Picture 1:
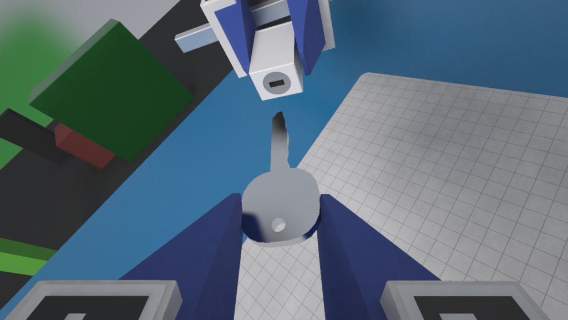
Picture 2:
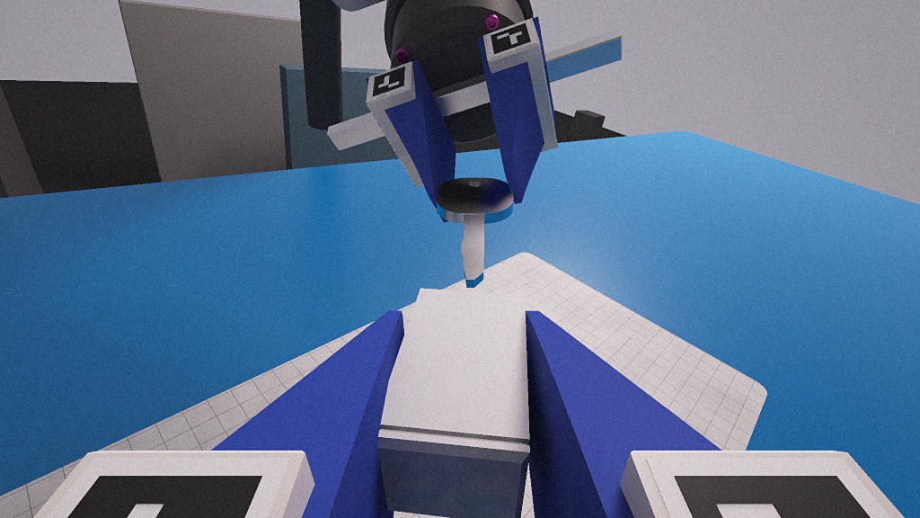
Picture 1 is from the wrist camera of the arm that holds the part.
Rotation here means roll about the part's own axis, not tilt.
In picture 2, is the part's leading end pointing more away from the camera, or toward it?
Toward

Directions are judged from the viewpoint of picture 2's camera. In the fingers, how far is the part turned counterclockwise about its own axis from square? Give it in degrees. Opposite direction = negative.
-17
